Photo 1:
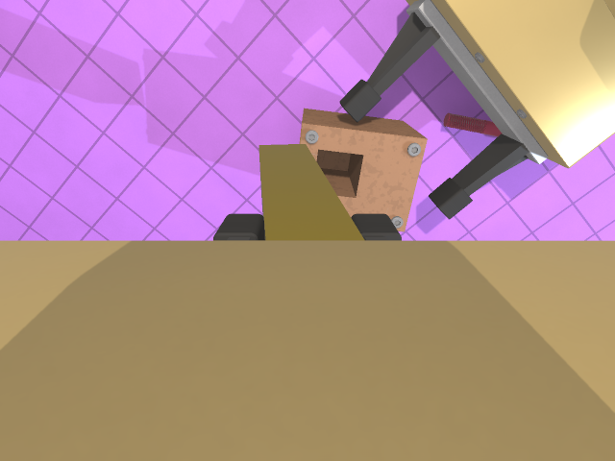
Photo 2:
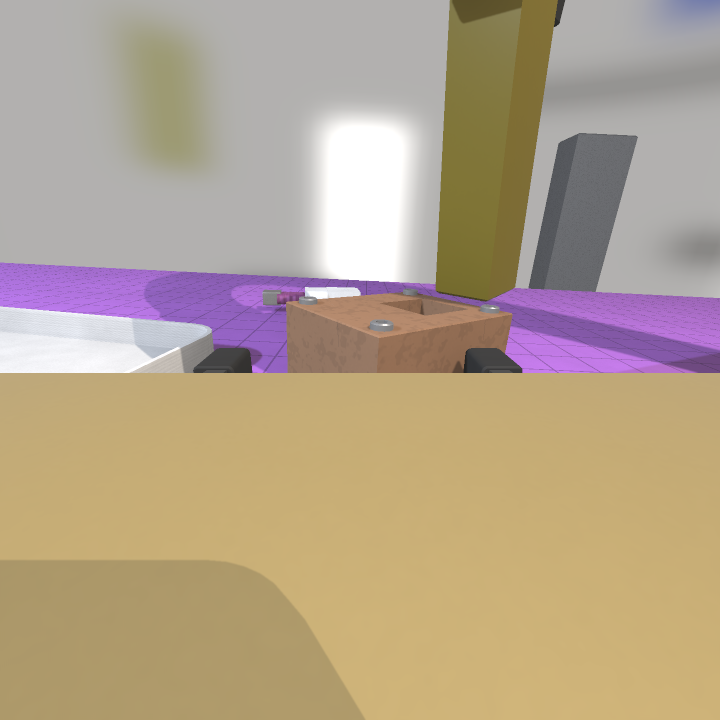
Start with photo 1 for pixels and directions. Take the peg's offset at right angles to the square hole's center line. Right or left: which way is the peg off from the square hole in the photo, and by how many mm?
Left, 26.5 mm

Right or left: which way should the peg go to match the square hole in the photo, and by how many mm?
Right, 26.5 mm

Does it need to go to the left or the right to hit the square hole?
right

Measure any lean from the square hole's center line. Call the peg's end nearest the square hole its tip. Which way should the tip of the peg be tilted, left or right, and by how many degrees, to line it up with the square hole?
Right, 8 degrees

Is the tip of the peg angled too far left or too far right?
Too far left

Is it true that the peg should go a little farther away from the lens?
Yes

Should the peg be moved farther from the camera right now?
Yes

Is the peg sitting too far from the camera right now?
No

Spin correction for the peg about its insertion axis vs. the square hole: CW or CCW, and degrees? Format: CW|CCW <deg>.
CW 7

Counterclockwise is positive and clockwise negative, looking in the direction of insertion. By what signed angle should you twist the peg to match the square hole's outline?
-7°
